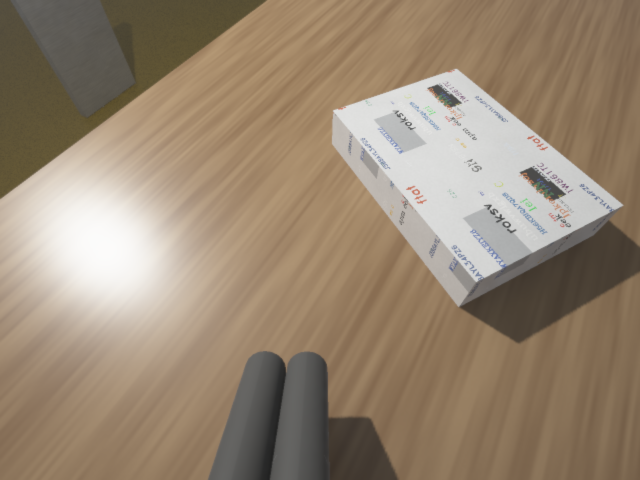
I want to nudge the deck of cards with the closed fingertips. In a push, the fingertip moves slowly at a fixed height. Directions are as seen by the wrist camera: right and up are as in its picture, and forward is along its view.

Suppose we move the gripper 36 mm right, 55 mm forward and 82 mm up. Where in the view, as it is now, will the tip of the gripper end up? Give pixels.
[383, 136]

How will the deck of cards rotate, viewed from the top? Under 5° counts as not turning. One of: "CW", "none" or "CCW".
CW
